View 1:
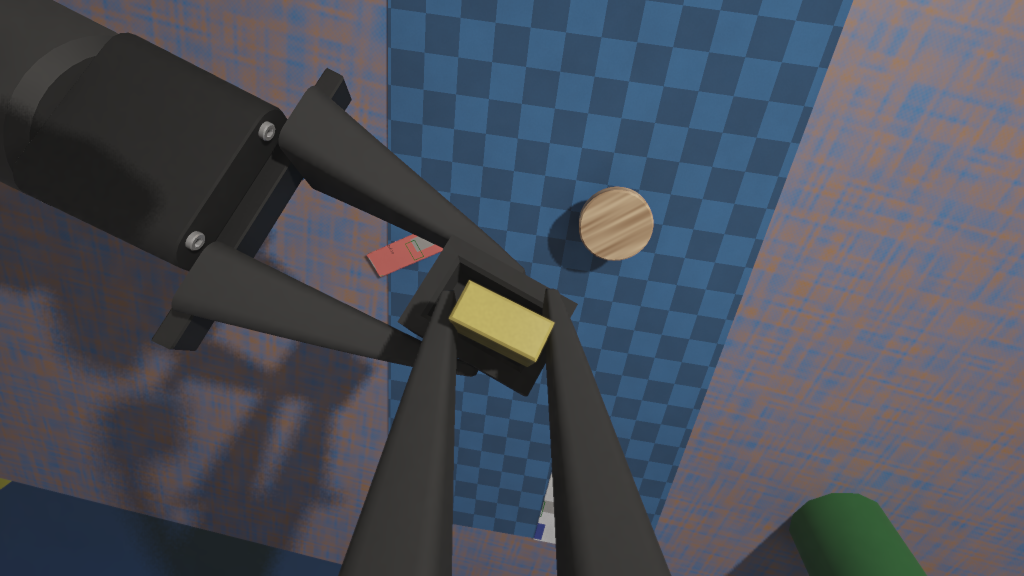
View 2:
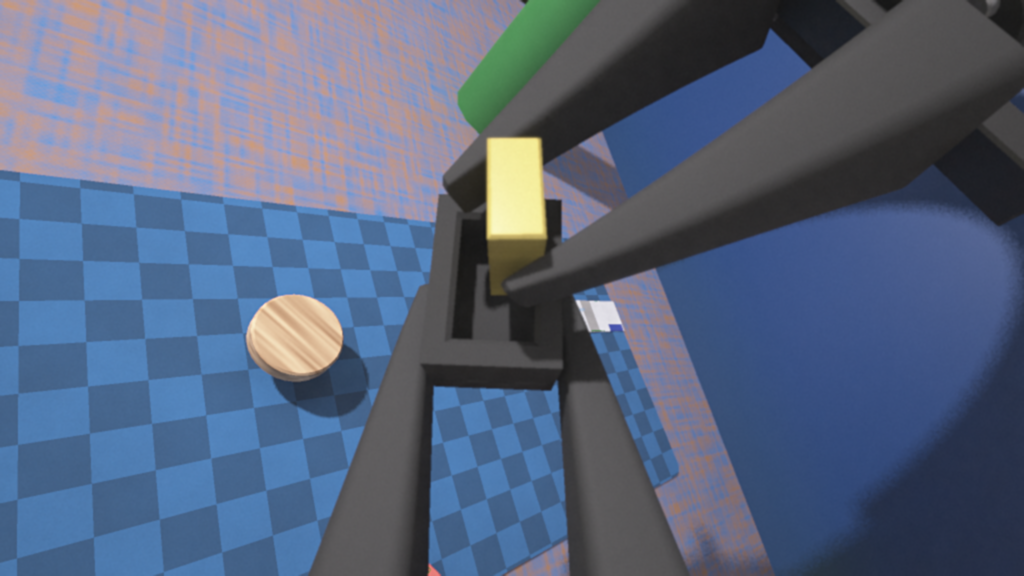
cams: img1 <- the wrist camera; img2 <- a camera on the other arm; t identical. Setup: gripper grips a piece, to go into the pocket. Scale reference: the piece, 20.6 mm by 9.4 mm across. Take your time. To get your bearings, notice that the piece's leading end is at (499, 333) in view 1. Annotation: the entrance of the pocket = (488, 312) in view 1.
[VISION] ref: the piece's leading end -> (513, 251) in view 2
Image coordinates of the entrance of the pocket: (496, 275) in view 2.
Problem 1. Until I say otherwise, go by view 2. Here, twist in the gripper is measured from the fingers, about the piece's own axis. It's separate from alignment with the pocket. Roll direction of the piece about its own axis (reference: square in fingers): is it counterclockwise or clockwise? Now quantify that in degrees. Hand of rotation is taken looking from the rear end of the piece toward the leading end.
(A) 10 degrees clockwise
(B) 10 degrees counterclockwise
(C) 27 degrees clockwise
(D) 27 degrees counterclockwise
C

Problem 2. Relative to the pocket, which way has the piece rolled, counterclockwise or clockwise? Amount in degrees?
counterclockwise, 3 degrees

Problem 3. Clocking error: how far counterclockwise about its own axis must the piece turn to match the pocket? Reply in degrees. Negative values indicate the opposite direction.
-3

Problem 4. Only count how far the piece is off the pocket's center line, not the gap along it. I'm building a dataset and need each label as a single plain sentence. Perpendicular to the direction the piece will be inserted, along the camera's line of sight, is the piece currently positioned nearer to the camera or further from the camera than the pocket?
It is positioned further from the camera.

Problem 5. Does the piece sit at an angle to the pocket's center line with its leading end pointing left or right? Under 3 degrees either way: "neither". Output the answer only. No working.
neither
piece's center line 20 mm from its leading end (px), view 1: (501, 322)
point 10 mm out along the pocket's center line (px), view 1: (487, 305)
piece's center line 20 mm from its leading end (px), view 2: (515, 194)
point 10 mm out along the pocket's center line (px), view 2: (495, 253)
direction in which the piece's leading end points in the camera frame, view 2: [-0.03, 0.40, 0.92]
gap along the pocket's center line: 1 mm
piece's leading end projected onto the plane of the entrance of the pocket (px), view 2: (513, 253)
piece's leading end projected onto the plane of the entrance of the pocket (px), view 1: (499, 333)

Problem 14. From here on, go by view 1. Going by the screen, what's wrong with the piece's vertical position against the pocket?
It's low
